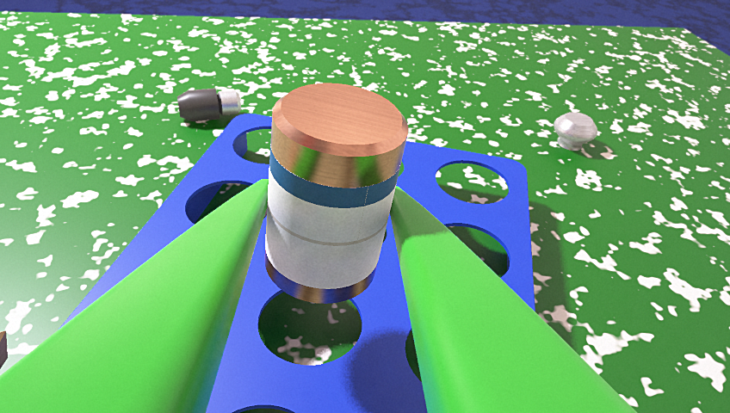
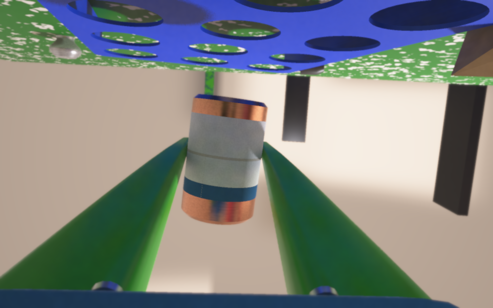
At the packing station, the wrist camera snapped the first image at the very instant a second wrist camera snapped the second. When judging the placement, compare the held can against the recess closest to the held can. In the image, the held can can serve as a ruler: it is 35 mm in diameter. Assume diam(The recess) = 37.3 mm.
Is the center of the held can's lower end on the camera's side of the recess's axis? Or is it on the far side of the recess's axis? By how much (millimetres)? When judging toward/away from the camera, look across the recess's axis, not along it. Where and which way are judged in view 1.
3.1 mm to the camera's side
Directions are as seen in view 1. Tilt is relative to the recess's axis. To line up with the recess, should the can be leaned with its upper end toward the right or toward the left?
Its upper end should be leaned toward the left.
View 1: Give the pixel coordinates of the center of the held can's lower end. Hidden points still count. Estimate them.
(320, 265)
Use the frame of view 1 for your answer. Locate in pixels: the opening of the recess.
(310, 320)
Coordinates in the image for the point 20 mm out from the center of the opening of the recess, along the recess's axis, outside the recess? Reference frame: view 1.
(311, 282)
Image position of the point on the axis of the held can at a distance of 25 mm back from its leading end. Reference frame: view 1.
(329, 204)
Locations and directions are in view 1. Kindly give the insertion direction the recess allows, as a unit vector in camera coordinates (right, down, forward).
[-0.08, 0.78, 0.62]
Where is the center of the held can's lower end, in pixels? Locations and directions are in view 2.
(231, 98)
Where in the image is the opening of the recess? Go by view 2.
(240, 31)
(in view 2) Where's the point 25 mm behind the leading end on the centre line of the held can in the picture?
(224, 151)
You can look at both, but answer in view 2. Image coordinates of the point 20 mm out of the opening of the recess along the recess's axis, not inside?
(238, 75)
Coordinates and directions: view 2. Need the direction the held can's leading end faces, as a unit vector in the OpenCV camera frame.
[0.13, -0.98, -0.12]
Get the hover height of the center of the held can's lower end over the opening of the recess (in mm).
31.1
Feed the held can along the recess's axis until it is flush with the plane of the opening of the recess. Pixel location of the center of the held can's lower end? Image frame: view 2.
(234, 29)
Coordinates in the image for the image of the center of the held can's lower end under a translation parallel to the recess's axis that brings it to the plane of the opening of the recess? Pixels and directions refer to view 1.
(317, 327)
